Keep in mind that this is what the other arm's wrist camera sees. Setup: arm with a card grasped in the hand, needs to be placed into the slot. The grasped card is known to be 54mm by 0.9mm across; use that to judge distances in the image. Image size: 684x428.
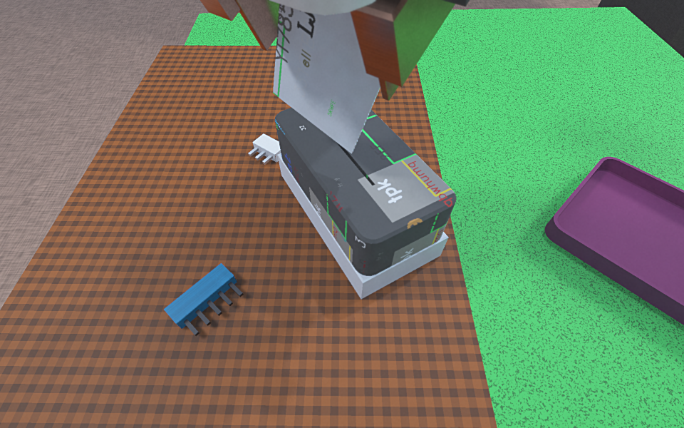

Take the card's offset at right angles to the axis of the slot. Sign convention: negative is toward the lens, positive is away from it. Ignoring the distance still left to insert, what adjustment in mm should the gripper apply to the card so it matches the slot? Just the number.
1.6
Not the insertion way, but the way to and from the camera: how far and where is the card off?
1.6 mm too close to the camera
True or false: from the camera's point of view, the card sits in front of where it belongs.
True
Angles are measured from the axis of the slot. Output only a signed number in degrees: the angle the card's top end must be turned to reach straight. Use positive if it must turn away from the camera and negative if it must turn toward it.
11
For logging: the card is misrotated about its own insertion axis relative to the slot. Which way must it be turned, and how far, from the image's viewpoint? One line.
clockwise 24 degrees
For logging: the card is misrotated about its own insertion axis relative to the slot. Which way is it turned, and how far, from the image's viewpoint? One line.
counterclockwise 24 degrees
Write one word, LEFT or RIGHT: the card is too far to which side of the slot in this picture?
LEFT
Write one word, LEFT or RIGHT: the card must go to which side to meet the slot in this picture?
RIGHT
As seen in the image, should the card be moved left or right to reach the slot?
Right
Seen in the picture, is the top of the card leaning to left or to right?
right
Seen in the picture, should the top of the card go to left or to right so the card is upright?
left
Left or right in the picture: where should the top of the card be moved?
Left
